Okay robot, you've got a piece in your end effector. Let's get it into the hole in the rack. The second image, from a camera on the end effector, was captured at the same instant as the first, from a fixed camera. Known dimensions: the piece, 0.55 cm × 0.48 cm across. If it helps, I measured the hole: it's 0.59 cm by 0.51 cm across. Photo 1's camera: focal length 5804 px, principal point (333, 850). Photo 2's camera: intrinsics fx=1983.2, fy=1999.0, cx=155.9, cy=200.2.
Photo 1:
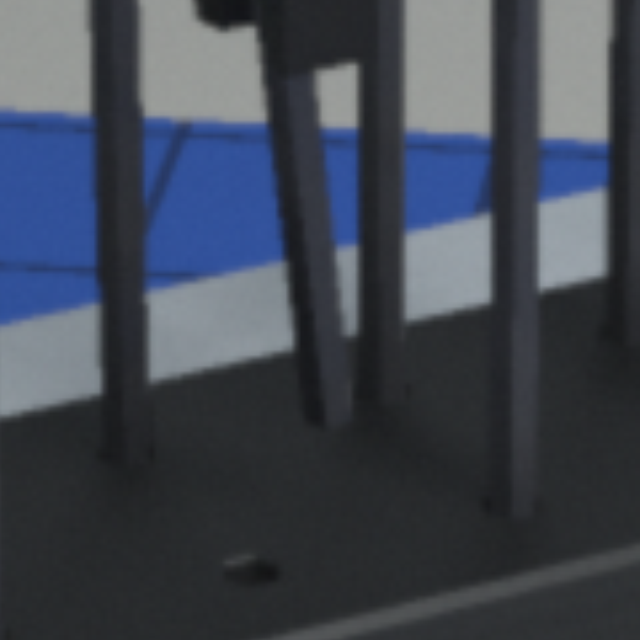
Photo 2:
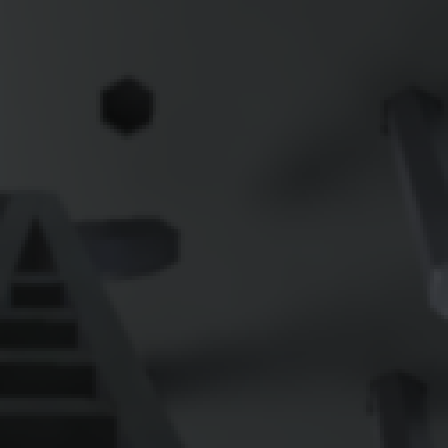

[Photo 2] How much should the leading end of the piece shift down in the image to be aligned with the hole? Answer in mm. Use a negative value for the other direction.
-10.8
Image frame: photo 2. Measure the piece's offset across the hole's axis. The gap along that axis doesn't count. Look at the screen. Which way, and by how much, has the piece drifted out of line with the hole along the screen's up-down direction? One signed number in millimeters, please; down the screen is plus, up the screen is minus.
+10.8 mm
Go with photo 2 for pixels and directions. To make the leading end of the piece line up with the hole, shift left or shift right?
left
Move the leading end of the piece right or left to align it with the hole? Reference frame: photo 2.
left
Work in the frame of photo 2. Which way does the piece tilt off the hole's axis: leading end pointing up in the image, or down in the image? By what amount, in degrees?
12° down
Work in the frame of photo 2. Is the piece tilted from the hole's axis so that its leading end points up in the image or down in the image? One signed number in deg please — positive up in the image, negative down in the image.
-12
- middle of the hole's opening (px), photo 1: (250, 570)
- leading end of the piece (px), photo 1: (328, 413)
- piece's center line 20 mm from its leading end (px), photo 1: (310, 262)
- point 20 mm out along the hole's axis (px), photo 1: (247, 387)
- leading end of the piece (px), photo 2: (156, 245)
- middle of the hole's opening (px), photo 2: (128, 107)
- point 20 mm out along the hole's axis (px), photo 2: (110, 147)
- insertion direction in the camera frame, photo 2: [0.07, -0.23, 0.97]
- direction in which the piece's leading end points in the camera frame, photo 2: [0.28, -0.01, 0.96]
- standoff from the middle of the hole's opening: 12.9 mm
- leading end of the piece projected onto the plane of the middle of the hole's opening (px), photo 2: (164, 213)
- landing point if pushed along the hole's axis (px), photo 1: (329, 529)
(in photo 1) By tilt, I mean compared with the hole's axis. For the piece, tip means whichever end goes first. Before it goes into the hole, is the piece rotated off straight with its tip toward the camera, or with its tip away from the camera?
It's rotated with its tip away from the camera.
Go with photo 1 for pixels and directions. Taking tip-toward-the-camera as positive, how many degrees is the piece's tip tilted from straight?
-17 degrees
